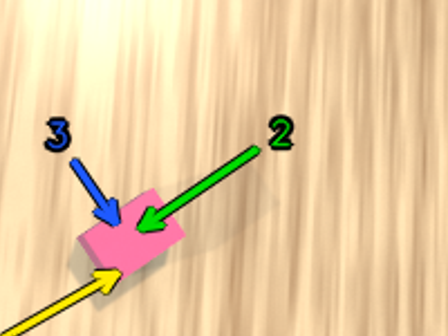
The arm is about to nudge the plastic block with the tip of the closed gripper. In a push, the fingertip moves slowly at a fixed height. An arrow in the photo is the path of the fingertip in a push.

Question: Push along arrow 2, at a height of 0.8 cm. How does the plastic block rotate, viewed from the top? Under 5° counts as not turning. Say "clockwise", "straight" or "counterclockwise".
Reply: straight
